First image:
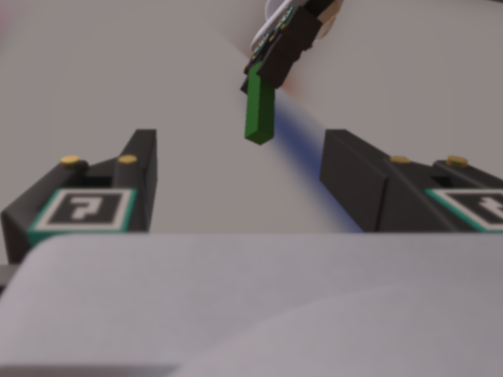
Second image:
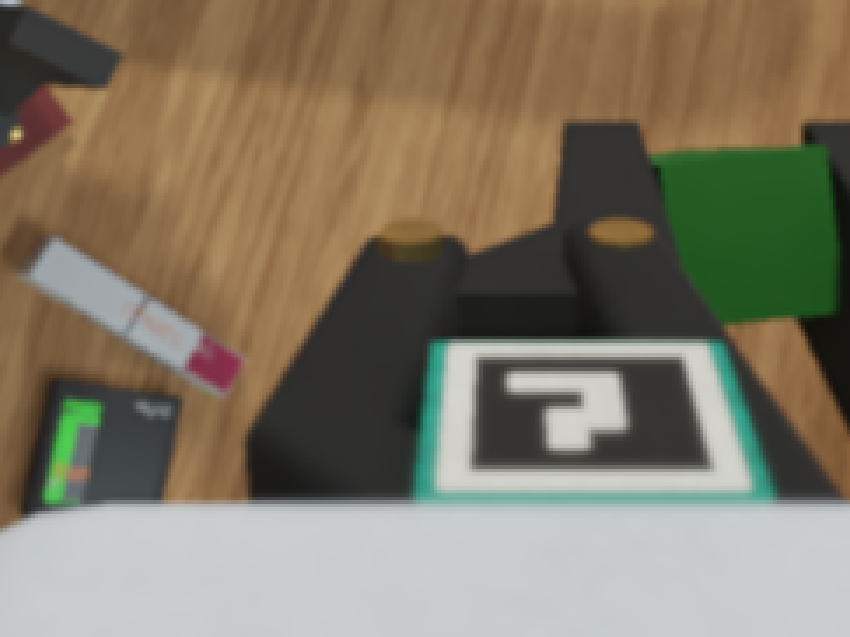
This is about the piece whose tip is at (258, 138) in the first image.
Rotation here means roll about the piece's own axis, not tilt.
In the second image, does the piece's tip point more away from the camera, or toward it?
away
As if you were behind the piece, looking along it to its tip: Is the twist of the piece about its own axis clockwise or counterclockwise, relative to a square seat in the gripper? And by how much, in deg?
counterclockwise, 7°
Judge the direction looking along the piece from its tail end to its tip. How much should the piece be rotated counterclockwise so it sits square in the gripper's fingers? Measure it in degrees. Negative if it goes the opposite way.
-7
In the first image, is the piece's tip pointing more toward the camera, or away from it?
toward
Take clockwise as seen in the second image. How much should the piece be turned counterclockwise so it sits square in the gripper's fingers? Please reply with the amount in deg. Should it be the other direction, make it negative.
-7
